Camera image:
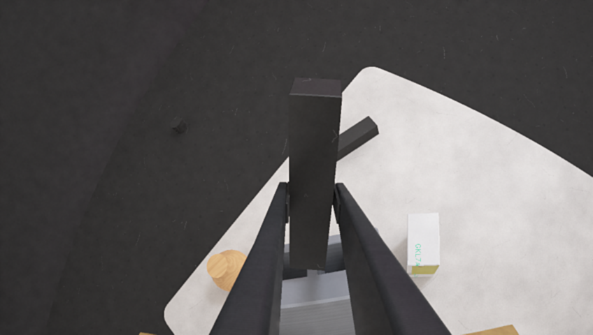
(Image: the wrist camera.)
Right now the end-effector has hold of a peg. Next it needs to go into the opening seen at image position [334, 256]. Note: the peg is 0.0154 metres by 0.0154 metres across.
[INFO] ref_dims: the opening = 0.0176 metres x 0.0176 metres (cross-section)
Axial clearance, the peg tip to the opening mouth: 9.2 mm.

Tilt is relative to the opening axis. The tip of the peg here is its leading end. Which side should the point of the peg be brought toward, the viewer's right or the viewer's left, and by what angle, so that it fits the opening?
The viewer's right, 16°
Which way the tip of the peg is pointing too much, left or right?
It points too much to the left.
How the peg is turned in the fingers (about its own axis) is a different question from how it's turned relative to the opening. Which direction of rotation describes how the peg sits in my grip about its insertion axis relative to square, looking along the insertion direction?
Clockwise
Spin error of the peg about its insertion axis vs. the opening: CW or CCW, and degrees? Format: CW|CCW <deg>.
CW 5
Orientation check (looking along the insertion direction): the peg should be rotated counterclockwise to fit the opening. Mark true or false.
True
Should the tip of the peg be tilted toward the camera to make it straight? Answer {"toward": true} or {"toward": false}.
{"toward": true}
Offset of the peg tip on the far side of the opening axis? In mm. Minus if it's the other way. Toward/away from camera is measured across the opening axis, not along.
-2
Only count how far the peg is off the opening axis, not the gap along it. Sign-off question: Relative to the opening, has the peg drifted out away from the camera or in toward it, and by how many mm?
In toward the camera, 2 mm
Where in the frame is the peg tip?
[308, 256]
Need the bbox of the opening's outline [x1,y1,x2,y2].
[315, 239, 354, 274]
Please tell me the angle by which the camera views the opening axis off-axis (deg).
40
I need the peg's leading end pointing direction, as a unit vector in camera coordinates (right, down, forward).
[-0.01, 0.82, 0.57]
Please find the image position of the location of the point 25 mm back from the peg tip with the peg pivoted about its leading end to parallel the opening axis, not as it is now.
[292, 218]
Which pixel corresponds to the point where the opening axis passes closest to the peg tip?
[330, 244]
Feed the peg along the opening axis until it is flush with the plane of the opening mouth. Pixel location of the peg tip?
[313, 268]
